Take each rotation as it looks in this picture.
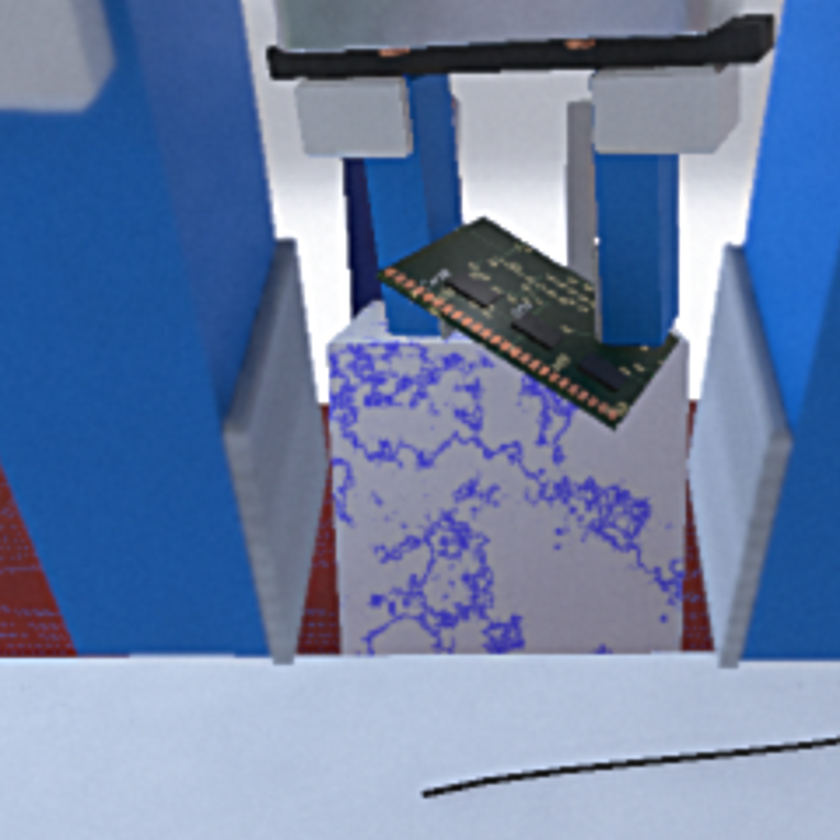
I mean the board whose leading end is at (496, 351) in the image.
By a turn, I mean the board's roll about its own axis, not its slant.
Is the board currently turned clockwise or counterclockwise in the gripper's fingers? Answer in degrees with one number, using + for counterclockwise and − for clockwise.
-31
